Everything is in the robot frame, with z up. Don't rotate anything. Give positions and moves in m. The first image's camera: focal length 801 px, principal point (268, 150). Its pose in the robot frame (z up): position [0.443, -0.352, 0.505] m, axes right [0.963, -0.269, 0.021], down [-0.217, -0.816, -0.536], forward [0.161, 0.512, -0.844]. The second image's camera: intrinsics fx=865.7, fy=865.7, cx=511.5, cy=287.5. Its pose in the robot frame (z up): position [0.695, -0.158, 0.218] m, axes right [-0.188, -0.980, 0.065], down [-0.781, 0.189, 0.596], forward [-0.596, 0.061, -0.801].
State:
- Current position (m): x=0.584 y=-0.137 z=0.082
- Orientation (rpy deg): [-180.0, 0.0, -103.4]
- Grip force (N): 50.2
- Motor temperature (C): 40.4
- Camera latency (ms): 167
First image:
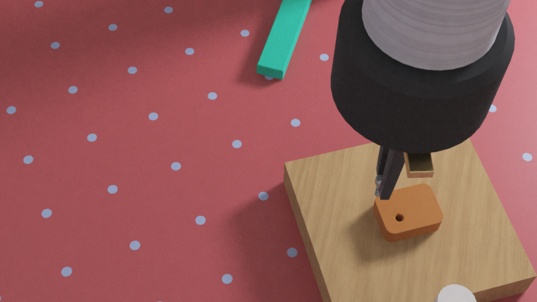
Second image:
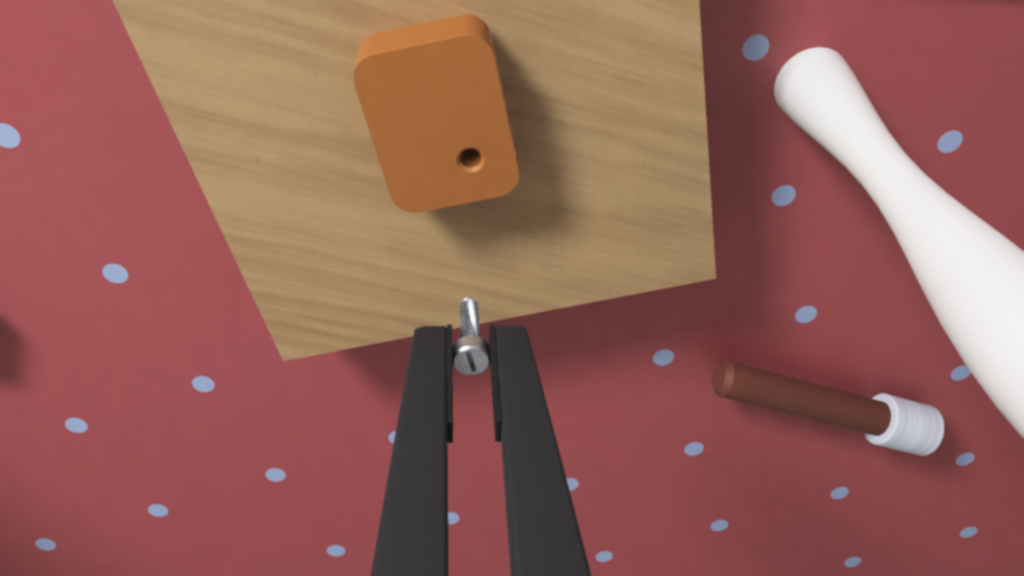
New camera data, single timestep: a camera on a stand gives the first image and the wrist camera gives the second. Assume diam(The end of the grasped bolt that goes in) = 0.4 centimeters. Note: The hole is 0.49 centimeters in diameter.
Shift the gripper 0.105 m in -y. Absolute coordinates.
x=0.584 y=-0.242 z=0.082

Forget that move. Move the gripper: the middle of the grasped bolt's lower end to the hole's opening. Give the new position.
x=0.602 y=-0.142 z=0.051
